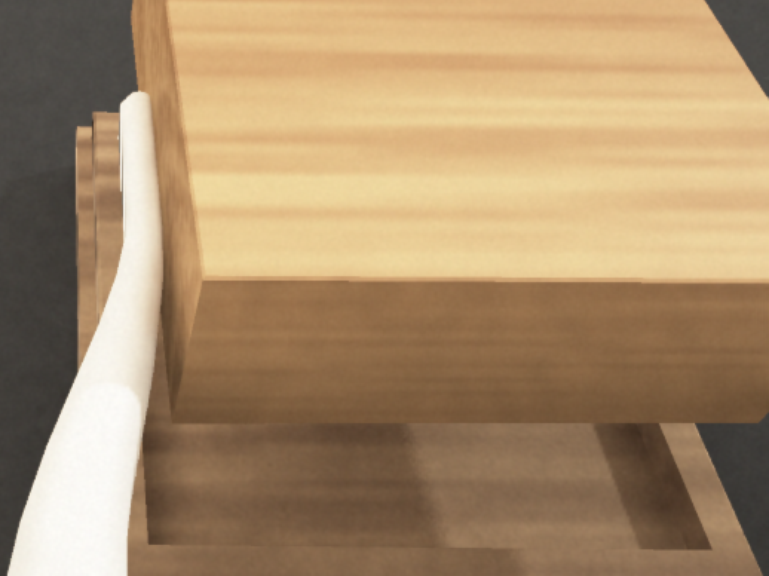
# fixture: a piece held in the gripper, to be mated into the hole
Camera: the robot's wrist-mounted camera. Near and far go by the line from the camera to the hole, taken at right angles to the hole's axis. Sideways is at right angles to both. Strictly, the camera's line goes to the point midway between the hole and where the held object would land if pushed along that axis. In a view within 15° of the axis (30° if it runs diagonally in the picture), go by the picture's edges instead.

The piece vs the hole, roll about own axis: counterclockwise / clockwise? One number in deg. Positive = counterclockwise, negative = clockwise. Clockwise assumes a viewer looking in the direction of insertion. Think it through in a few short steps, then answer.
Across its leading end, its midline runs from [147, 189] to [642, 193]
Matched to the hole, that would run from [147, 184] to [644, 198]
So it's rolled about 1° counterclockwise
Answer: 1
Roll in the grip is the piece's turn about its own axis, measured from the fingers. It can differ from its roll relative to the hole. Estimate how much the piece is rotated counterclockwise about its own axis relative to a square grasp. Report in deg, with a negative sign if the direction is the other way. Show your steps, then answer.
Across its leading end, its midline runs from [147, 189] to [642, 193]
Square in the fingers, that would run from [147, 185] to [644, 197]
So it's rolled about 1° counterclockwise
Answer: 1
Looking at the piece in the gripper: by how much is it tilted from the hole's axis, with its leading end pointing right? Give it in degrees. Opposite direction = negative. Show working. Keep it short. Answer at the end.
Leading end at [397, 191]
20 mm back along its center line: [448, 58]
If it were straight, that would be at [442, 53]
The difference has a component of 7.1 px right
At about 11.05 px/mm, that's 7.1 / 11.05 = 0.6 mm
Its tail end leans asin(0.6 / 20) = 2° that way, so its leading end points left
Answer: -2
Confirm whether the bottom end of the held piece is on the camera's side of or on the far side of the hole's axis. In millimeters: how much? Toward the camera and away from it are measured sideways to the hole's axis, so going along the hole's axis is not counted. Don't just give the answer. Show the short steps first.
Leading end at [397, 191], hole at [373, 309]
Gap along the axis ≈ 17.0 mm
Pushed straight in, it lands at [366, 287]
Its miss has a component of 17.9 px away from the camera
Scale that way ≈ 6.8 px/mm
Offset = 17.9 / 6.8 = 2.6 mm
Answer: Far side, 2.6 mm
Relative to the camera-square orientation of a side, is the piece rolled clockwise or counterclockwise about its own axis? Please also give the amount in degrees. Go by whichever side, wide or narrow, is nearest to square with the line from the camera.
Counterclockwise, 28°
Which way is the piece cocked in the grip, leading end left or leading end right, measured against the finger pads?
Left
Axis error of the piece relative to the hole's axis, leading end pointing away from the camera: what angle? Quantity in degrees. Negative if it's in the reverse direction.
1
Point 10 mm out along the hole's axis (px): [391, 255]
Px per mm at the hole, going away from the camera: 6.9
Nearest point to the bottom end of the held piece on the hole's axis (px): [406, 213]
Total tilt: 2°
